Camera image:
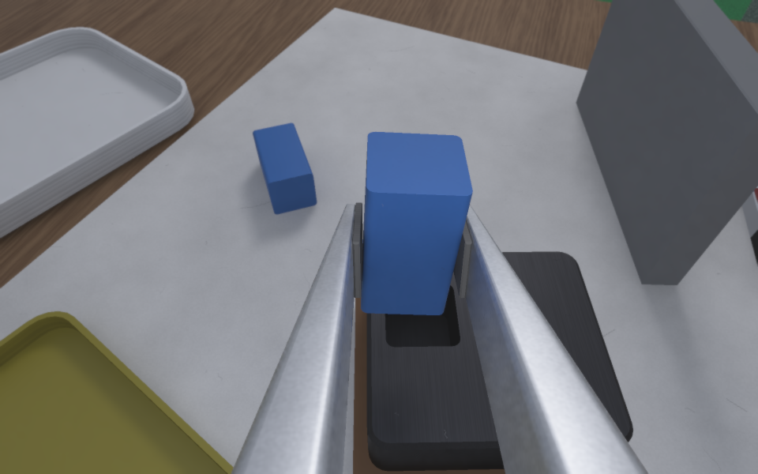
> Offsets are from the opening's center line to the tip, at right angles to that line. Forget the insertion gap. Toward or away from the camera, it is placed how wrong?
Too much toward the camera

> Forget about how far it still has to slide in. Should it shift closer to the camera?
No

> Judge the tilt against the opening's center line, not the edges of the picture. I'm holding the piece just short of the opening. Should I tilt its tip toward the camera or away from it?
Away from the camera.

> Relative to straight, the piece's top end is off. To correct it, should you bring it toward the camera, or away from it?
toward

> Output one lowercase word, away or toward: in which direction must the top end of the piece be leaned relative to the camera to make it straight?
toward

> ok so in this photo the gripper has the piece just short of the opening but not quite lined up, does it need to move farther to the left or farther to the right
farther to the right

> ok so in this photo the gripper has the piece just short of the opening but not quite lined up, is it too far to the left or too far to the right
too far to the left

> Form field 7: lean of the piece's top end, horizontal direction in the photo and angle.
Right, 2.5°
